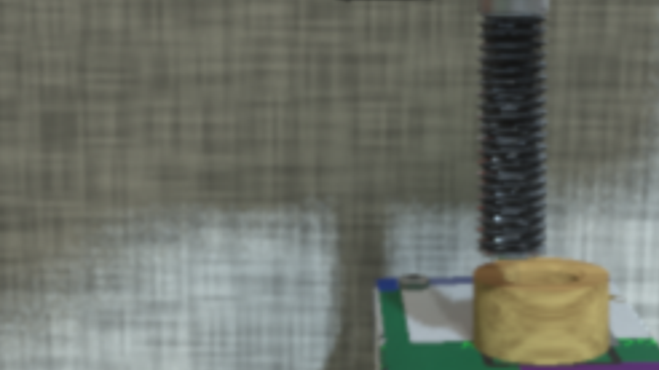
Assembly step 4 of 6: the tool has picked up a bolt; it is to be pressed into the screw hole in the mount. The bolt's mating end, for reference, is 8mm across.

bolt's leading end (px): (512, 252)
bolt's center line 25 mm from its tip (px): (512, 28)
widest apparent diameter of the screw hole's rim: 77 px
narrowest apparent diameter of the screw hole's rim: 19 px
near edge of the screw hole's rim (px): (541, 283)
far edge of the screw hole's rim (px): (540, 263)
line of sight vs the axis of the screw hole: 75°
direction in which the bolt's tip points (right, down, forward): [0.02, 0.98, 0.17]
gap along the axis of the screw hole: 5 mm
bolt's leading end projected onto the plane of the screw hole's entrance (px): (512, 296)
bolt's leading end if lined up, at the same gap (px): (541, 231)
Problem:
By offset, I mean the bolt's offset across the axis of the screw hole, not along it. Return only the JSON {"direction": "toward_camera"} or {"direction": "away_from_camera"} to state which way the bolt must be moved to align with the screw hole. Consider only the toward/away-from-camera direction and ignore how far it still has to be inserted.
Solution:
{"direction": "away_from_camera"}
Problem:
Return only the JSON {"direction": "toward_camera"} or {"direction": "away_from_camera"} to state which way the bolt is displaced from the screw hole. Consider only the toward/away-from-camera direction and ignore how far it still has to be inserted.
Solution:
{"direction": "toward_camera"}
